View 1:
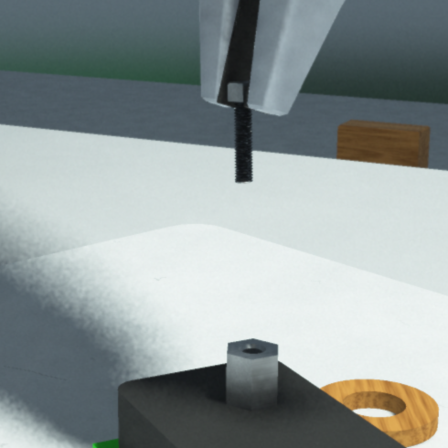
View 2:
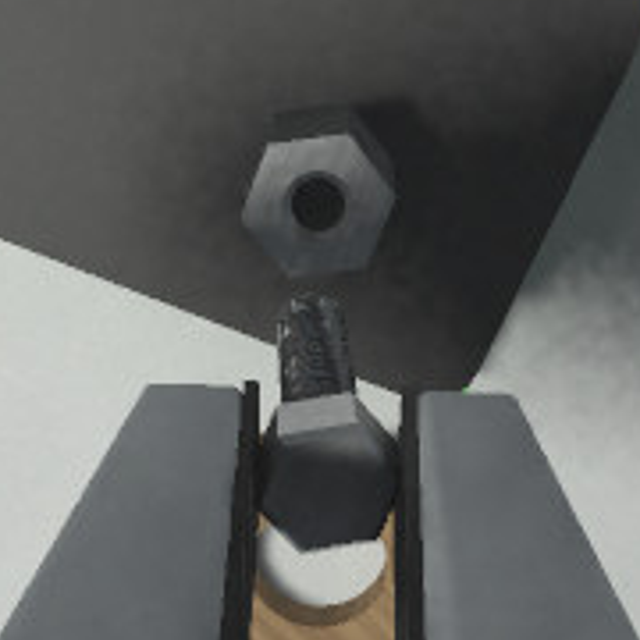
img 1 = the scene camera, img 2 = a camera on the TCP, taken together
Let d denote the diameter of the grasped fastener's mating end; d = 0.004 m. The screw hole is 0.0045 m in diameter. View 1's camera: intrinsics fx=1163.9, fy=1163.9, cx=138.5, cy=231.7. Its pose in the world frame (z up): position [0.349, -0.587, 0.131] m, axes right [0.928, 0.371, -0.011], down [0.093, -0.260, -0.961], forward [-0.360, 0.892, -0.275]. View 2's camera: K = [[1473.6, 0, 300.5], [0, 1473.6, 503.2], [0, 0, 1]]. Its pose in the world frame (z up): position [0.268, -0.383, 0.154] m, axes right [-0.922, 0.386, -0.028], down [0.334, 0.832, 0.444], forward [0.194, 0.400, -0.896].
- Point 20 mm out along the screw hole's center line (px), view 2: [312, 282]
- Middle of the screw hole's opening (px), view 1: [252, 348]
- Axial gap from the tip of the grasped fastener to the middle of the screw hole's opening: 38.7 mm
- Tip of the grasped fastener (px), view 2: [311, 324]
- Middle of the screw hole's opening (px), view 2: [317, 207]

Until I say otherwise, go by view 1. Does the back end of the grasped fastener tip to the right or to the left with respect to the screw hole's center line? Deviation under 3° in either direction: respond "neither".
neither

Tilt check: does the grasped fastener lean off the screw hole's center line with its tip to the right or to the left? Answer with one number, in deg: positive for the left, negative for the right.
-1.5

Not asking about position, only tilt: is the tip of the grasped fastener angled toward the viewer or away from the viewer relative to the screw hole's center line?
Toward
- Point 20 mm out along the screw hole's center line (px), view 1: [254, 263]

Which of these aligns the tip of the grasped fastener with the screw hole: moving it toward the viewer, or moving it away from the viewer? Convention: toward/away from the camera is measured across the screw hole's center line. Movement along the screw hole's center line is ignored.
Away

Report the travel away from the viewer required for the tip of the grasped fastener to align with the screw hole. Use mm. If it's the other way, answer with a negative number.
2.6
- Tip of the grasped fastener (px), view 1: [243, 182]
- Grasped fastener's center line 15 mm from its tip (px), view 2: [322, 436]
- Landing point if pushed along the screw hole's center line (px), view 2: [321, 164]
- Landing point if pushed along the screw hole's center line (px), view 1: [241, 352]
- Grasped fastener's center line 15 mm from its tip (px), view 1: [243, 111]
